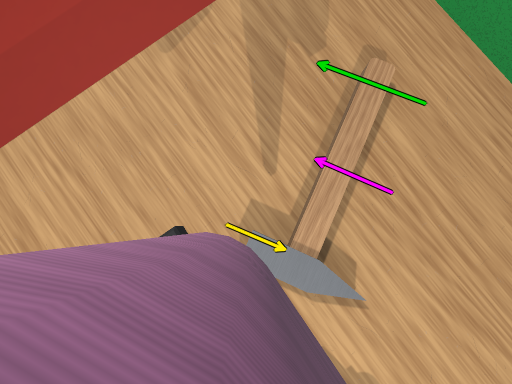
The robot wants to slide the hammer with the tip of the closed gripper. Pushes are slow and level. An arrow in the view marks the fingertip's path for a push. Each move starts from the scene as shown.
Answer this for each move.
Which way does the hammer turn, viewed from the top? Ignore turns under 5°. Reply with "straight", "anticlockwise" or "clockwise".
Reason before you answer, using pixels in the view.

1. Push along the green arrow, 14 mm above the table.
Center of mass: (297, 253)
Path: (424, 103) to (318, 63)
Looking along the push, its line passes 167 mm right of the center of mass.
Pushing on the right turns it counterclockwise.
Answer: anticlockwise

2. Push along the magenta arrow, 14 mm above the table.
Center of mass: (297, 253)
Path: (391, 192) to (316, 159)
Looking along the push, its line passes 81 mm right of the center of mass.
Pushing on the right turns it counterclockwise.
Answer: anticlockwise
